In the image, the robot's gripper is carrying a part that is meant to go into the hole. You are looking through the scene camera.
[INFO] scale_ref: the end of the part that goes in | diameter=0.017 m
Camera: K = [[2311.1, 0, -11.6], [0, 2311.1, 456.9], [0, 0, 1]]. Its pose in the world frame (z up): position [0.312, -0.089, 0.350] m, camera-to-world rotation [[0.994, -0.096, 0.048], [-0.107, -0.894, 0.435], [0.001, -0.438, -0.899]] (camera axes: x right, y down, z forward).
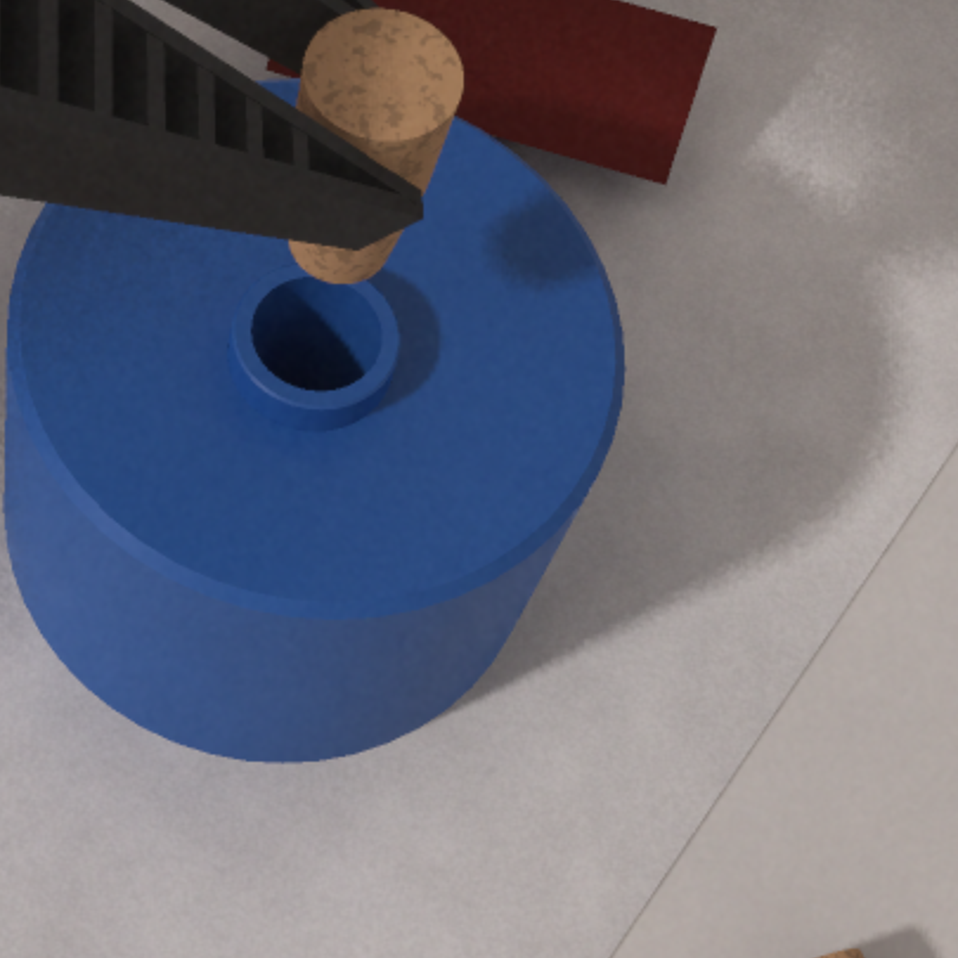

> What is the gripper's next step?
It's lined up and straight, so slide it straight in.
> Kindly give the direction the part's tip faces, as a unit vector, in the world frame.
[0.00, 0.00, -1.00]
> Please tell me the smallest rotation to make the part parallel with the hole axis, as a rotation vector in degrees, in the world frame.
[0, 0, 0]
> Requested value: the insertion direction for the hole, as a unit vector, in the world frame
[0.00, 0.00, -1.00]
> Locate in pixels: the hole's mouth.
[316, 333]
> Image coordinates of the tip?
[339, 240]
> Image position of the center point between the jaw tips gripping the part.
[383, 144]
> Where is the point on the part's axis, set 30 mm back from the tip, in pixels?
[375, 102]
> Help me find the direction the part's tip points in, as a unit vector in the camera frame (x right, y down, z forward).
[0.00, 0.44, 0.90]
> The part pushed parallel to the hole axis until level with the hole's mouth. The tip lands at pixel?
[315, 332]
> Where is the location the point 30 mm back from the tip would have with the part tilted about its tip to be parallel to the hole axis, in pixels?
[375, 102]
